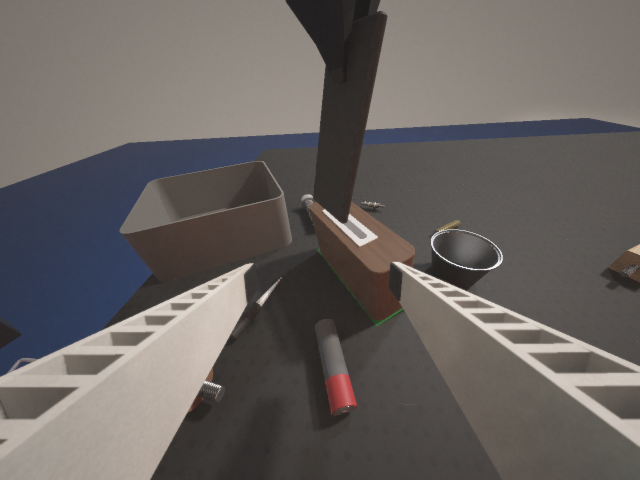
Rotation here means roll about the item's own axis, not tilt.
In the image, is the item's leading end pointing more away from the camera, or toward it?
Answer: away
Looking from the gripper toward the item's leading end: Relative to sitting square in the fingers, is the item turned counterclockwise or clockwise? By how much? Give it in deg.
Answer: clockwise, 30°
